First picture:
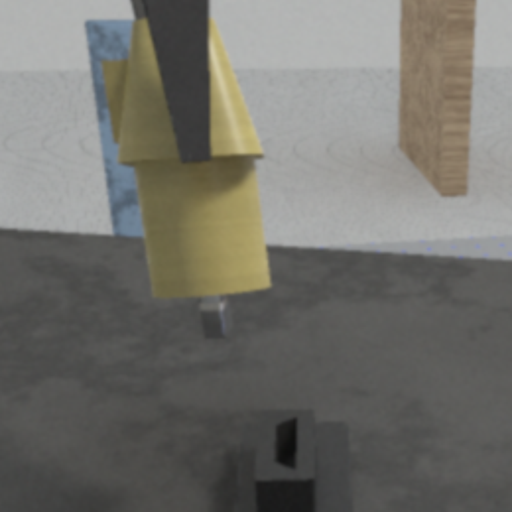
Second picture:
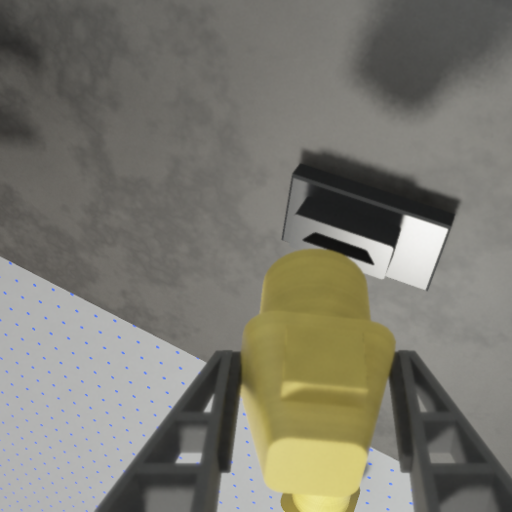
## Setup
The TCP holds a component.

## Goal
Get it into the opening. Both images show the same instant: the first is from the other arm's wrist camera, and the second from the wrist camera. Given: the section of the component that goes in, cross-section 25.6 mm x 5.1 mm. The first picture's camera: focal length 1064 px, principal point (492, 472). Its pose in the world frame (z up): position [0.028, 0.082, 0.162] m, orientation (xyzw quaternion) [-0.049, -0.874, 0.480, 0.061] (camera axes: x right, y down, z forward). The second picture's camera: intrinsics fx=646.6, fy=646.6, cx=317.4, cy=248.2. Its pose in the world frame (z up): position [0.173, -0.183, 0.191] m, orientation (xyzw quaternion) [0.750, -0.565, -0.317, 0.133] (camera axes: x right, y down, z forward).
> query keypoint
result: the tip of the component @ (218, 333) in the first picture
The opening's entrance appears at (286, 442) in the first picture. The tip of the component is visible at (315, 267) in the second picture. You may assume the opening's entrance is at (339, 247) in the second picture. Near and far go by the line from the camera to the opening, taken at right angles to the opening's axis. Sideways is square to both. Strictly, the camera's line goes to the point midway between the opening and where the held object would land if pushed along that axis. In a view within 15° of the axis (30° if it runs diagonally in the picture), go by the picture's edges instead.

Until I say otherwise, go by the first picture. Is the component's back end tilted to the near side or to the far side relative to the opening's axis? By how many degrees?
Far side, 19°
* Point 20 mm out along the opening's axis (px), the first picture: (282, 372)
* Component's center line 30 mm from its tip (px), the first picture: (200, 202)
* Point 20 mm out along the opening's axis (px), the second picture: (320, 282)
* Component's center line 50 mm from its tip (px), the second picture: (315, 400)
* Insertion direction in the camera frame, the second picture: [0.33, -0.56, 0.76]
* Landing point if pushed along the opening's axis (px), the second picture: (346, 212)
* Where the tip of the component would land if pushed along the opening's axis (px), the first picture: (227, 444)
